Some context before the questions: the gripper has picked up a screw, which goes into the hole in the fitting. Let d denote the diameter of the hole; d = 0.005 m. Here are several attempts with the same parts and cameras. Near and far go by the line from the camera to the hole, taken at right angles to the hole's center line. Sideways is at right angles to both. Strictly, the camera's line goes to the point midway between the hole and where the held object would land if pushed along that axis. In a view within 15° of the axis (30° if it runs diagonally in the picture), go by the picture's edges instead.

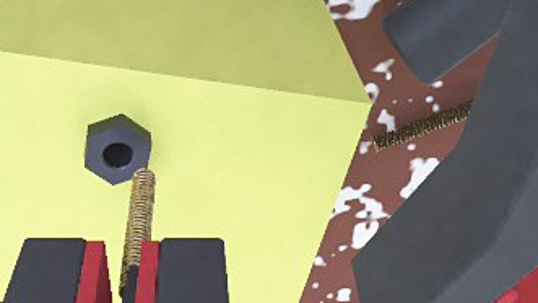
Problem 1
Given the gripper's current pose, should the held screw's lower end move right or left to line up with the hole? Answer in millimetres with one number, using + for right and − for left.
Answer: -4.0
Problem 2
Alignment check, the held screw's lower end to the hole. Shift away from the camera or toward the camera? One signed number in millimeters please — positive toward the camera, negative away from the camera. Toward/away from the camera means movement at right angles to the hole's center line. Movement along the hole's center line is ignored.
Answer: 0.6
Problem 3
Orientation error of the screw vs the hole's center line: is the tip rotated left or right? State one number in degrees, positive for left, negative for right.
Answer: -7
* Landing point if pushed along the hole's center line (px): (142, 157)

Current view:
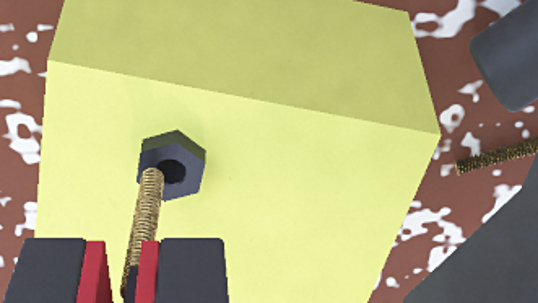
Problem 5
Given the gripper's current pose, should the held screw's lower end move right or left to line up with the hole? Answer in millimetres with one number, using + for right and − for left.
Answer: 2.8
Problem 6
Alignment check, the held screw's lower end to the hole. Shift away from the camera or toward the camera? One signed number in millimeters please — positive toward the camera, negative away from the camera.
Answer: 1.1
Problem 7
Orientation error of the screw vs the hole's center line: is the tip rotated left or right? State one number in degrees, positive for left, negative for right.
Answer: -2
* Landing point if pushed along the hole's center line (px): (153, 176)

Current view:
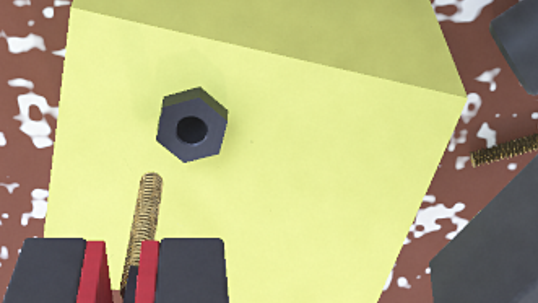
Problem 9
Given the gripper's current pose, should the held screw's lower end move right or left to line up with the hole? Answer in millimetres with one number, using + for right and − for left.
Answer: 5.6
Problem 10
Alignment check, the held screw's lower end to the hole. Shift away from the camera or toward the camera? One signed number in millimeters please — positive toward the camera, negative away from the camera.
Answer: 9.3
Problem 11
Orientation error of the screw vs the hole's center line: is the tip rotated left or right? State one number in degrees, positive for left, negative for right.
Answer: -1
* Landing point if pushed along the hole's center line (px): (152, 175)

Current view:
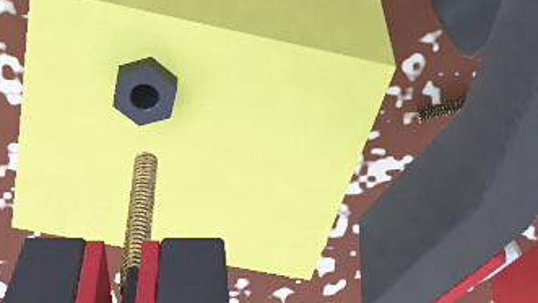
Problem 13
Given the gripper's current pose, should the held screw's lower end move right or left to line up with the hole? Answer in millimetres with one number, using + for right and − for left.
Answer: -1.6
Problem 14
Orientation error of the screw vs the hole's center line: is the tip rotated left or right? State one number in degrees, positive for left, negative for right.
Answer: 0
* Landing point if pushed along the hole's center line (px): (153, 98)

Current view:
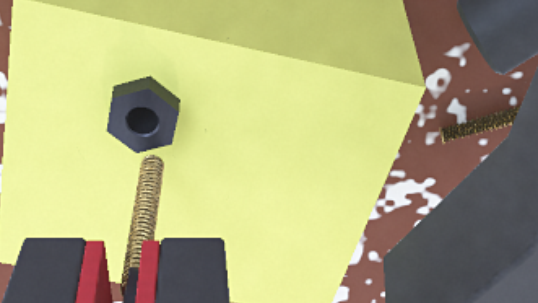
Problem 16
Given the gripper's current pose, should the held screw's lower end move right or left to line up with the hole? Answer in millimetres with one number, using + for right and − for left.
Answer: -2.5
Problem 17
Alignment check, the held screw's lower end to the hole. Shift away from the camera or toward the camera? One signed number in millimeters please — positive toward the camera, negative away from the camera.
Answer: 7.7
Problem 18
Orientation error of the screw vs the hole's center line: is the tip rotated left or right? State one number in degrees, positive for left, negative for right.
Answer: -1
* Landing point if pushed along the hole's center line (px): (152, 163)

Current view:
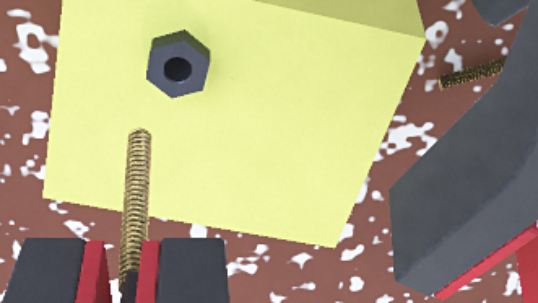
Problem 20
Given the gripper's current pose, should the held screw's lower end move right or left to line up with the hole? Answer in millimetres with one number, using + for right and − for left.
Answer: 5.4
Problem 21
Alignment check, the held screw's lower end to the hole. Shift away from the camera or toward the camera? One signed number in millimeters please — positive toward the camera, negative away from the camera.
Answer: -2.8
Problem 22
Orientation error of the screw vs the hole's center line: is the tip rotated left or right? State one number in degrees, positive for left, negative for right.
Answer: 2
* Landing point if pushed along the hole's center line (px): (148, 53)

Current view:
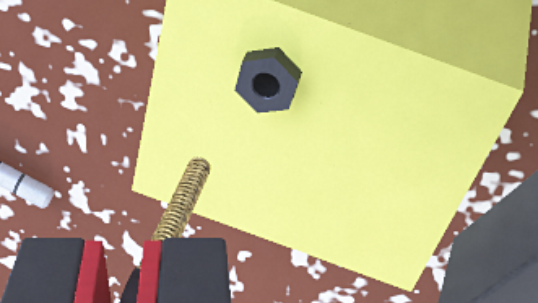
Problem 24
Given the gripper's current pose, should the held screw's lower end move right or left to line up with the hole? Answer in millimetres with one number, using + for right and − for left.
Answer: 4.4
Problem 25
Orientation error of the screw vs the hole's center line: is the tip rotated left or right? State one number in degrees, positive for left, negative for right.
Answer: 1
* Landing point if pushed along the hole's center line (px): (241, 81)

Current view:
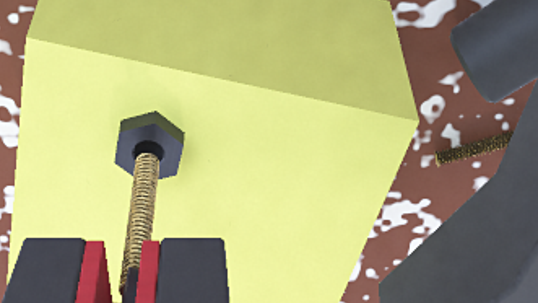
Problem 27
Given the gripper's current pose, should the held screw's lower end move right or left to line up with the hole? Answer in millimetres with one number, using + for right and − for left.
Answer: 0.0
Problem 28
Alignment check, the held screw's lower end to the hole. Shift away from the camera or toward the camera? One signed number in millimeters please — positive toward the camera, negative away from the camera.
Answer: 0.0
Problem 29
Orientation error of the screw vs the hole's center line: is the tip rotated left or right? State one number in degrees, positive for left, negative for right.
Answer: 0
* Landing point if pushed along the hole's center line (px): (148, 154)
